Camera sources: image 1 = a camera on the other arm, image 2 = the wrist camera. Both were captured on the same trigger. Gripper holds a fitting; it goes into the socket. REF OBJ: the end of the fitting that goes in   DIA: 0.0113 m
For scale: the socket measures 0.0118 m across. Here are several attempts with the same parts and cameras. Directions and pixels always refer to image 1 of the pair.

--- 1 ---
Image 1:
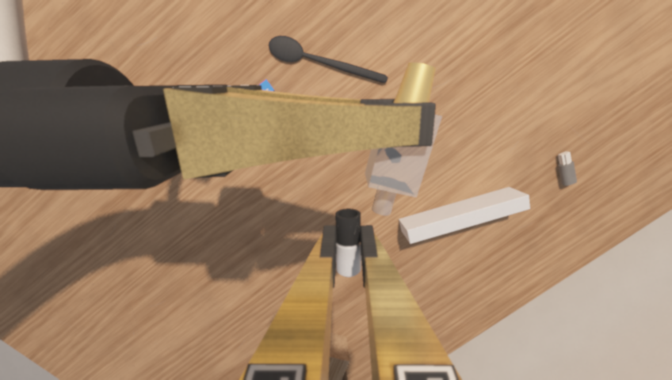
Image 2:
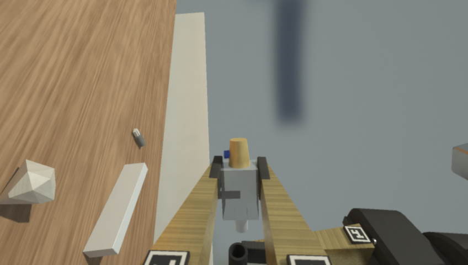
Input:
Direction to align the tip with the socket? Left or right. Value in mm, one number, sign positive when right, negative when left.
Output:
-19

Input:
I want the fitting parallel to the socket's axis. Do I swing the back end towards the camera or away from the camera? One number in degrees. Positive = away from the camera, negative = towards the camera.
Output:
-4.0

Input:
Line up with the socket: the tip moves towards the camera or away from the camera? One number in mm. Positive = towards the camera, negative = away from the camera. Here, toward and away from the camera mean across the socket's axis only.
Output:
-2
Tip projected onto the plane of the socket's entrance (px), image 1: (380, 215)
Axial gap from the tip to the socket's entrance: 2 mm

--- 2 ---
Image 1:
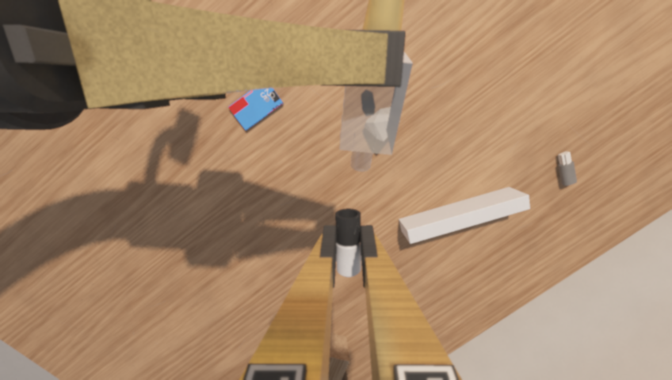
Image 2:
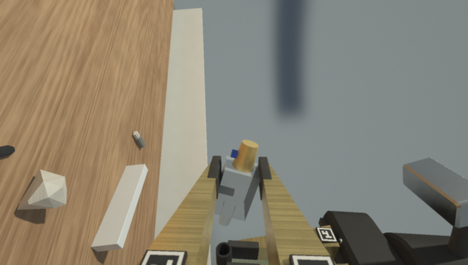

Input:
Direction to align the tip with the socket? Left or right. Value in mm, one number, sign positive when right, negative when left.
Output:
-7

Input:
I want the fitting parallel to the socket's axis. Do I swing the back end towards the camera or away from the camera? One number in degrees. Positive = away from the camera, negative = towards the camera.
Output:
15.6
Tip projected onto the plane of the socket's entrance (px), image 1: (359, 213)
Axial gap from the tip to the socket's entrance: 29 mm

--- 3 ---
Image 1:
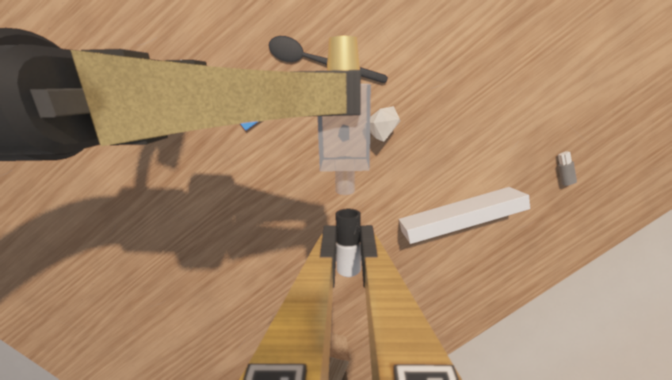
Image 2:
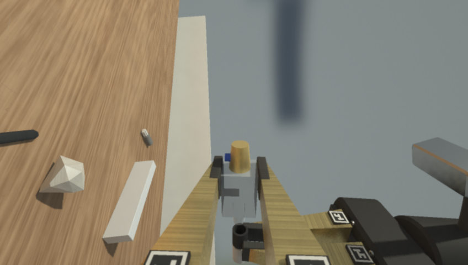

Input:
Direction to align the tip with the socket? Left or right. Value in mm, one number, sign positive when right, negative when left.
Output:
2

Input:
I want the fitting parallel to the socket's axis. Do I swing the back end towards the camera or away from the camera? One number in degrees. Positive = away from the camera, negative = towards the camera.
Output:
0.0

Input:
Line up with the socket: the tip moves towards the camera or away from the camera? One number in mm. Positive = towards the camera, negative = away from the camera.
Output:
2
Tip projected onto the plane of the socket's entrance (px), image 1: (345, 212)
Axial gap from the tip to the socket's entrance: 14 mm

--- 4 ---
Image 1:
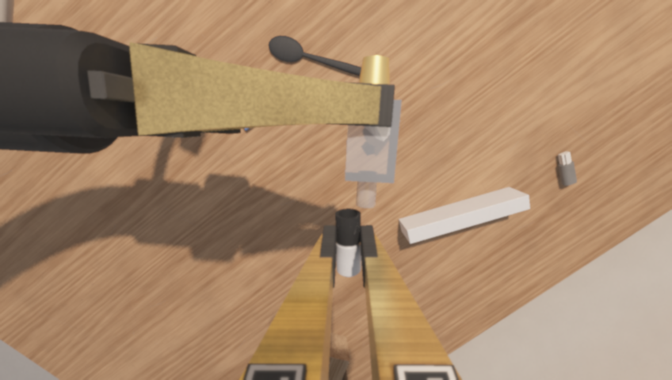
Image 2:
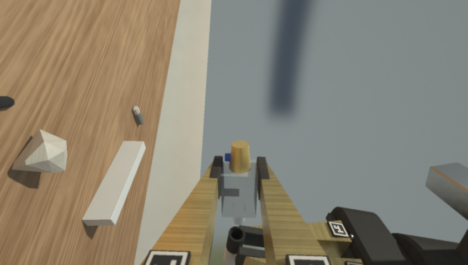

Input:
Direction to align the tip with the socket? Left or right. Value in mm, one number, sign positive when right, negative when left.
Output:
-10

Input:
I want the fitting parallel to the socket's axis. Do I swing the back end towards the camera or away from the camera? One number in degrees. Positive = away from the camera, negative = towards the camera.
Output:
-8.0

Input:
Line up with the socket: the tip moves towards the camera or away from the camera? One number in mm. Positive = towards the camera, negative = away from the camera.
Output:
0
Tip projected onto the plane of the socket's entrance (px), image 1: (365, 213)
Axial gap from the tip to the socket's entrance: 5 mm

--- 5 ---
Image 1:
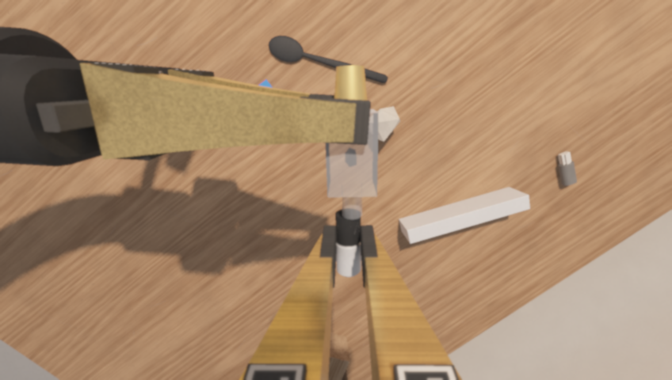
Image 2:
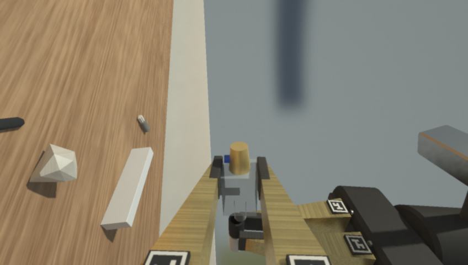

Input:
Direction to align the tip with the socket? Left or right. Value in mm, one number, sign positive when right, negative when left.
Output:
-2

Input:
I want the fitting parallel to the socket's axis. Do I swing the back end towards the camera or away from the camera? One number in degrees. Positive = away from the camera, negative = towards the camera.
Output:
-1.6

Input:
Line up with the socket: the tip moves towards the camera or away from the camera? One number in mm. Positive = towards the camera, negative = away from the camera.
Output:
-4
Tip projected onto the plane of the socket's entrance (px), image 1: (352, 216)
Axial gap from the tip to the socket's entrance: 0 mm

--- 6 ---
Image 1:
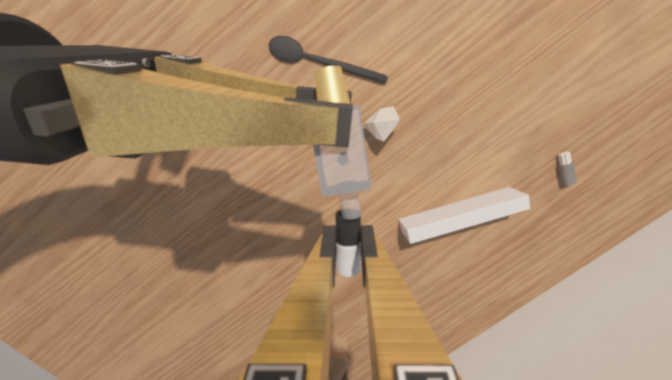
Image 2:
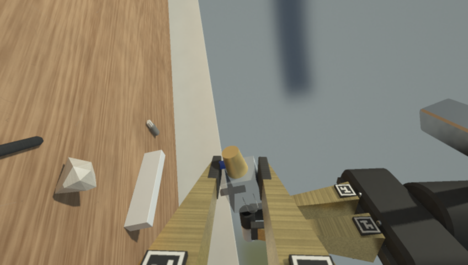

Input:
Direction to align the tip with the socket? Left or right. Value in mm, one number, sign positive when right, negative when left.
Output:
-2

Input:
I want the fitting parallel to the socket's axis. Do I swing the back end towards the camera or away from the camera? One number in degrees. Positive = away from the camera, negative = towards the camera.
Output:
-9.1

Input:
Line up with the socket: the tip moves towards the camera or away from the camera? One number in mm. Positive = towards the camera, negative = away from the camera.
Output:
-7
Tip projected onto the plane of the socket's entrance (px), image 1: (351, 218)
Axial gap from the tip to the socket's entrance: 1 mm
